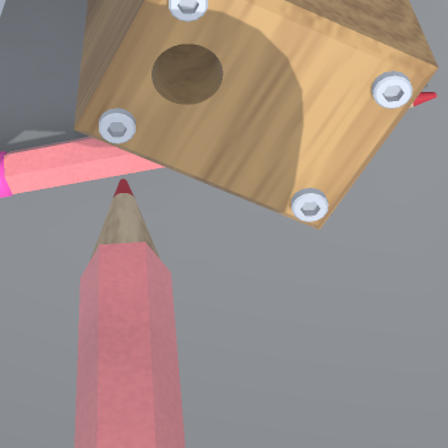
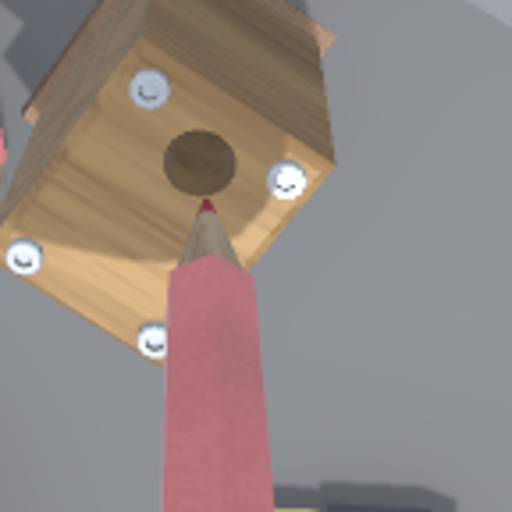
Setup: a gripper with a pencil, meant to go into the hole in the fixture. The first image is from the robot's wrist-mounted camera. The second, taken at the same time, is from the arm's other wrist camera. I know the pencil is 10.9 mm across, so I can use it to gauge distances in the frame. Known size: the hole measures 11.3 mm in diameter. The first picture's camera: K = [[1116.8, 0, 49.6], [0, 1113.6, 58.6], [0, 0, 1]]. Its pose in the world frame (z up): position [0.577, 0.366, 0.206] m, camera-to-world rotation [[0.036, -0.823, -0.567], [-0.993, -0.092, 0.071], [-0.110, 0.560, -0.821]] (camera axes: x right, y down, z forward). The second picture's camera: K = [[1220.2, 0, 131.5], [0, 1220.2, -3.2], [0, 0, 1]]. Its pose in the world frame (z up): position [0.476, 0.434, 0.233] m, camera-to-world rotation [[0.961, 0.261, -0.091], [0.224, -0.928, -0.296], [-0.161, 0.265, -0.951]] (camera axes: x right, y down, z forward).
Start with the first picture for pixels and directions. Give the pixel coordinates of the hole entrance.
[187, 74]
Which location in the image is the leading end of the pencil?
[123, 182]
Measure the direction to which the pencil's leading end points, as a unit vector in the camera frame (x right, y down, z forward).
[0.05, -0.45, 0.89]
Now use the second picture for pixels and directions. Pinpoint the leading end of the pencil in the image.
[206, 201]
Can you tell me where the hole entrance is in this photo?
[199, 163]
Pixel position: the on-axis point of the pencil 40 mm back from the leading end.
[212, 410]
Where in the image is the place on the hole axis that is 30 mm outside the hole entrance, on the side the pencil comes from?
[189, 264]
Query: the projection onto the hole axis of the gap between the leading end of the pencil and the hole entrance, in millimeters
30.0 mm
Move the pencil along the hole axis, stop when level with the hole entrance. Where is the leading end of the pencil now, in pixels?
[214, 108]
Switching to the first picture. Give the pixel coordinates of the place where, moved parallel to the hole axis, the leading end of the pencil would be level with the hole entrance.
[127, 70]
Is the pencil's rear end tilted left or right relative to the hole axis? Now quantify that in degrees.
Right, 2 degrees
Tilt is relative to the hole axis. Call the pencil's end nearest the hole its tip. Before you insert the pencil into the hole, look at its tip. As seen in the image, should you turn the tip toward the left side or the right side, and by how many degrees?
The right side, 2 degrees
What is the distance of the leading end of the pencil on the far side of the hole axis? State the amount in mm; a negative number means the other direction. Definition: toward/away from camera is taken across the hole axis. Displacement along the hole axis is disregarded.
-0.9
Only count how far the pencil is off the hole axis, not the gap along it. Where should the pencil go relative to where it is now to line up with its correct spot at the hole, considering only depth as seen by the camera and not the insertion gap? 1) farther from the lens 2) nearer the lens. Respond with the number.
1
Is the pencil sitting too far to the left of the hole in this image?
Yes
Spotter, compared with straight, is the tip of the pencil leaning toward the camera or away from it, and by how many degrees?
Away from the camera, 3°
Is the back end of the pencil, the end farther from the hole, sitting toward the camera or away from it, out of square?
Toward the camera
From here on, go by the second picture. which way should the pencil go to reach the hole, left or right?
left
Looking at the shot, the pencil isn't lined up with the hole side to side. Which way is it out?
Right
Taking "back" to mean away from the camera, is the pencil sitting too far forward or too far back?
too far forward
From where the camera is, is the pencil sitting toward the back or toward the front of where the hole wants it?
front
